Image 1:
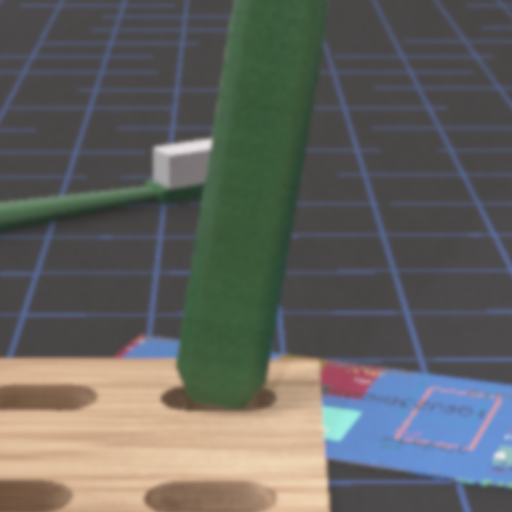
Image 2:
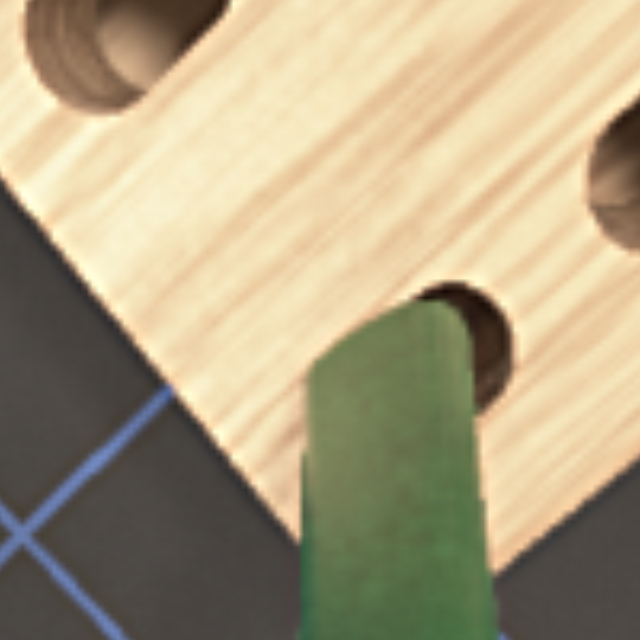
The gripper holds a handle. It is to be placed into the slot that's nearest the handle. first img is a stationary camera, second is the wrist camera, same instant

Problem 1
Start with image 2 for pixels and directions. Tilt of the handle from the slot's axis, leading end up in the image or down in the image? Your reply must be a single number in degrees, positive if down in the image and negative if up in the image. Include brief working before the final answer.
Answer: Leading end at (384, 339)
30 mm back along its center line: (393, 566)
If it were straight, that would be at (377, 419)
The difference has a component of 152.1 px down in the image
At about 17.11 px/mm, that's 152.1 / 17.11 = 8.9 mm
Its tail end leans asin(8.9 / 30) = 17° that way, so its leading end points up in the image
Answer: -17
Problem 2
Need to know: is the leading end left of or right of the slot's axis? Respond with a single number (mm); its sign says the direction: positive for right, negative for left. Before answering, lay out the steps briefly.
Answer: Leading end at (384, 339), slot at (416, 383)
Gap along the axis ≈ 0.9 mm
Pushed straight in, it lands at (384, 337)
Its miss has a component of 30.7 px left
Scale that way ≈ 13.59 px/mm
Offset = 30.7 / 13.59 = 2.3 mm
Answer: -2.3
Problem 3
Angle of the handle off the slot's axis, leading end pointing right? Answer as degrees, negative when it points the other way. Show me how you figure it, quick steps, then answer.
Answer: Leading end at (384, 339)
30 mm back along its center line: (393, 566)
If it were straight, that would be at (377, 419)
The difference has a component of 13.5 px right
At about 16.35 px/mm, that's 13.5 / 16.35 = 0.8 mm
Its tail end leans asin(0.8 / 30) = 2° that way, so its leading end points left
Answer: -2
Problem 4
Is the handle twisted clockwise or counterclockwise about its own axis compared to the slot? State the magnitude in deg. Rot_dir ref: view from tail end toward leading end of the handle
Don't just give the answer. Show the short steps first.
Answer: Across its leading end, its midline runs from (339, 364) to (430, 313)
Matched to the slot, that would run from (344, 371) to (425, 305)
So it's rolled about 9° clockwise
Answer: Clockwise, 9°
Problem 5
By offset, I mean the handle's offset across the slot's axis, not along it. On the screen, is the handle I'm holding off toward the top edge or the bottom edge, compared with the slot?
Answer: top
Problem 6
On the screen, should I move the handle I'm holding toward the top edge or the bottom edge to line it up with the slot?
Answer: bottom
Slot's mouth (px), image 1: (218, 398)
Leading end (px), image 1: (216, 403)
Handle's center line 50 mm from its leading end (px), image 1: (277, 31)
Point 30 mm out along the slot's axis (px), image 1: (216, 187)
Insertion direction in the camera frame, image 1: [0.00, 0.92, 0.40]
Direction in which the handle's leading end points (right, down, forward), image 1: [-0.17, 0.97, 0.15]
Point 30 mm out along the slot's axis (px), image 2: (415, 471)
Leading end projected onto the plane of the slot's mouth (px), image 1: (216, 409)
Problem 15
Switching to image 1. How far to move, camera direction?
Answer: 3.9 mm away from the camera.
